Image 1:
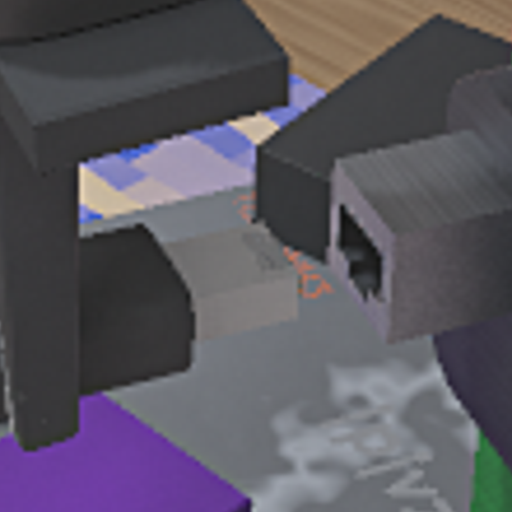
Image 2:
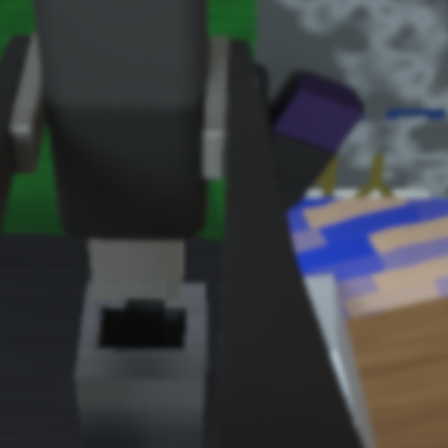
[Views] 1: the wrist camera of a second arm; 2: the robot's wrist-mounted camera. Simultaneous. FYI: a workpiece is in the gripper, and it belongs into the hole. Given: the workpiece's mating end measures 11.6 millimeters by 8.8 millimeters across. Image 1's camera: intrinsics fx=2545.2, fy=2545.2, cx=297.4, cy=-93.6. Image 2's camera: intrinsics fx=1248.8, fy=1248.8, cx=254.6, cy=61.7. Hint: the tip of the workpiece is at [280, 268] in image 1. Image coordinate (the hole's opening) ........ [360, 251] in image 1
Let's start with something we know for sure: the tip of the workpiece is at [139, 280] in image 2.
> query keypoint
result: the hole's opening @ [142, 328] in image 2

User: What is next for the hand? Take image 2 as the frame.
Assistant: It's lined up and straight, so push it straight in.
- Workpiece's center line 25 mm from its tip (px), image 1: [89, 314]
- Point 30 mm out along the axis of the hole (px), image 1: [135, 305]
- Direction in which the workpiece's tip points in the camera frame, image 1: [0.91, -0.16, 0.38]
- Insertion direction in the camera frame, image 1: [0.91, -0.16, 0.38]
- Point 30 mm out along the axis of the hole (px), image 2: [133, 181]
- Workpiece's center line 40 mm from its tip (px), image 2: [126, 56]
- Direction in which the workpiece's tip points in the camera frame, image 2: [-0.02, 0.75, 0.66]
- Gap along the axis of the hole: 10.9 mm
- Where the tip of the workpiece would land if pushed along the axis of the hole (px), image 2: [142, 330]
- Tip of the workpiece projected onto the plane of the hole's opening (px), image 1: [360, 249]
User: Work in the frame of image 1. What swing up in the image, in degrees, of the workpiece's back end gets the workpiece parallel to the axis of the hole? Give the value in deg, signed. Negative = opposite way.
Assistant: 0.0
